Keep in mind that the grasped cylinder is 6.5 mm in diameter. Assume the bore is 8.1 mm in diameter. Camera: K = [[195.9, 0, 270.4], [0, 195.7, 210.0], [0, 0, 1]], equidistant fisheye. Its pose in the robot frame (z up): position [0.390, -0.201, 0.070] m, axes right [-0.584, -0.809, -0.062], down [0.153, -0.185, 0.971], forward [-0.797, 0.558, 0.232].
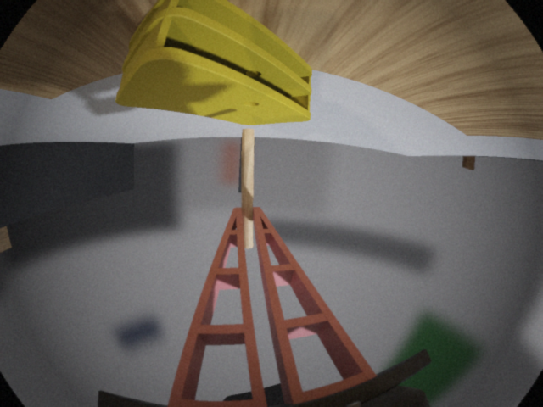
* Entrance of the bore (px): [250, 104]
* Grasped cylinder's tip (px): [248, 129]
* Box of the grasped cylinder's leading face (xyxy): [242, 128, 254, 130]
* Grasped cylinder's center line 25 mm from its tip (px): [247, 175]
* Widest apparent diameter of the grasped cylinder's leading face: 12 px
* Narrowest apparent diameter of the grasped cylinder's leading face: 2 px
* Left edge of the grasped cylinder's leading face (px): [242, 129]
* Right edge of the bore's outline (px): [258, 104]
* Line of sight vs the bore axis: 73°
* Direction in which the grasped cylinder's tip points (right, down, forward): [0.03, -0.97, -0.26]
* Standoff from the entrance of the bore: 13 mm
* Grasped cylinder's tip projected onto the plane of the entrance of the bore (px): [249, 106]
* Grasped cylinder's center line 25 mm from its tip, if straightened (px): [245, 175]
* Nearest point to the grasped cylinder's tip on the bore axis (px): [249, 128]
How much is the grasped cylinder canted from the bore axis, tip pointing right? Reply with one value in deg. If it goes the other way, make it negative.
-2
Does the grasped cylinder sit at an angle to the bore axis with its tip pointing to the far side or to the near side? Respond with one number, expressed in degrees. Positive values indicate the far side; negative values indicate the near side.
-1
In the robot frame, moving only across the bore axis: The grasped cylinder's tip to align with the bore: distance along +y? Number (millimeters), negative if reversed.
-3
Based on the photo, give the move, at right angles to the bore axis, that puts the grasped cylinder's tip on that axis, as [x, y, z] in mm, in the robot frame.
[2.5, -2.9, 0.0]
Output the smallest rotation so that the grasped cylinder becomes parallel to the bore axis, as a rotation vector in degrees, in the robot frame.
[-1, 2, 0]
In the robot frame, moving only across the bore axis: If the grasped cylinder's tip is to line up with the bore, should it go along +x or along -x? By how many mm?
2 mm +x
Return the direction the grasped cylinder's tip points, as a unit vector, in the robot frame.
[0.04, 0.01, -1.00]
